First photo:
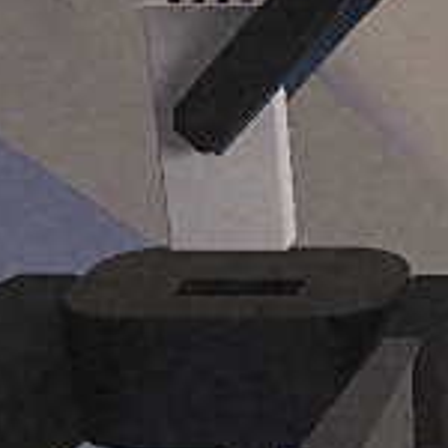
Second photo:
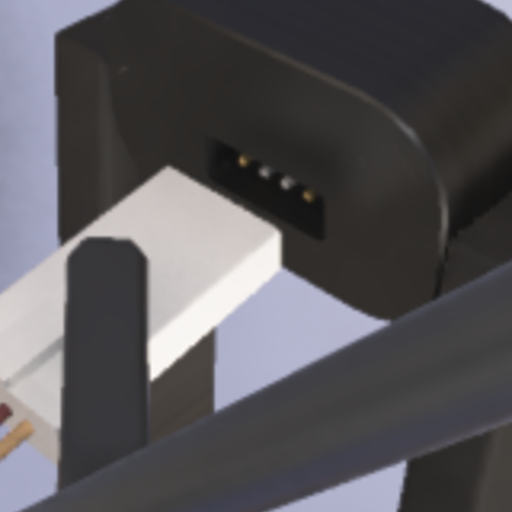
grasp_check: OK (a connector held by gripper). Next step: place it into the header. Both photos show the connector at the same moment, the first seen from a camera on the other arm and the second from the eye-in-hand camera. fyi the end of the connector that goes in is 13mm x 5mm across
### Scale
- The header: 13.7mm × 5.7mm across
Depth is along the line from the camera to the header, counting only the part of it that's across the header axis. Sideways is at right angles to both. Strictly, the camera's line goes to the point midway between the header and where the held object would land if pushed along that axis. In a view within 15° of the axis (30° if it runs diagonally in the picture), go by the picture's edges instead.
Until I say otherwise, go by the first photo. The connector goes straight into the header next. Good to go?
Yes. It's lined up and straight, so slide it straight in.
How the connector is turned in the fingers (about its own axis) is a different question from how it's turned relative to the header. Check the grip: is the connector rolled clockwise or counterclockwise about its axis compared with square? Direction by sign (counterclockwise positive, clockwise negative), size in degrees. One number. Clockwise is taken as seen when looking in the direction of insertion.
10
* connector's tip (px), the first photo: (234,244)
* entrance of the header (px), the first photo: (239,287)
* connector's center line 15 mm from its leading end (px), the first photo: (221,112)
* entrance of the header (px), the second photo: (263,187)
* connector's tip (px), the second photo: (224,215)
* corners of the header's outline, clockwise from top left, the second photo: (204,132), (325,197), (325,244), (207,179)
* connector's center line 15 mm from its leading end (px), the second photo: (102,314)
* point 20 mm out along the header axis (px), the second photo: (105,318)
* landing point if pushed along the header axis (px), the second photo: (261,184)
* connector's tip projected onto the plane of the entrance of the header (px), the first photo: (238,286)
